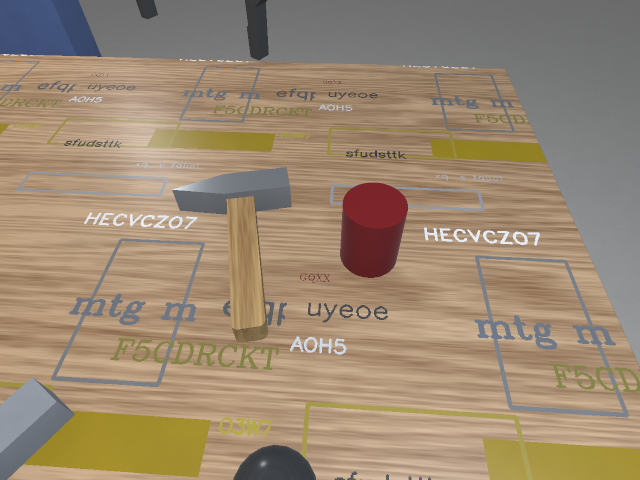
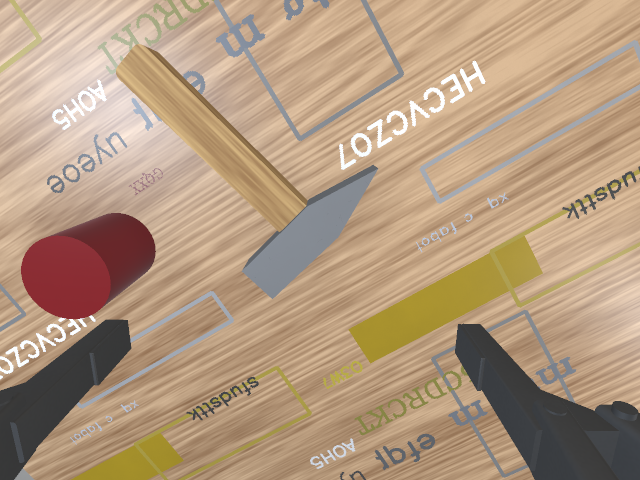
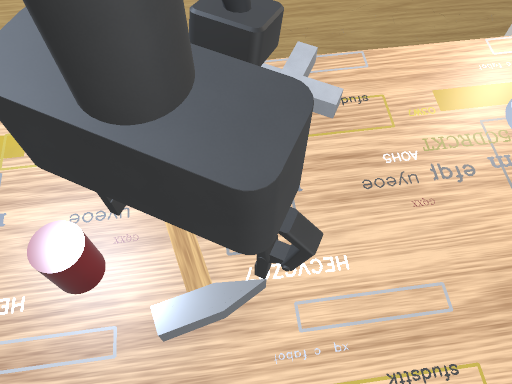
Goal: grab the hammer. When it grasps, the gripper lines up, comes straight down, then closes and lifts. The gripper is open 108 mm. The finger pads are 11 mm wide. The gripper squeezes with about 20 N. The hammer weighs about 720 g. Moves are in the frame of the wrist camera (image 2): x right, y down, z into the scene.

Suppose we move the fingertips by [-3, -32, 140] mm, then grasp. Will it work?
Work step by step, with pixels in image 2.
Open fingertips: [223, 239] and [382, 241]
Their height above the table: 36 mm
Way in: clear.
Between the pads: nothing. They close 6 mm short of it.
Answer: No.

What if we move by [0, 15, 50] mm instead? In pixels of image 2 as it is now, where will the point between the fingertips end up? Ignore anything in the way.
[299, 343]

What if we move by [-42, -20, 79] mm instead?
[222, 261]
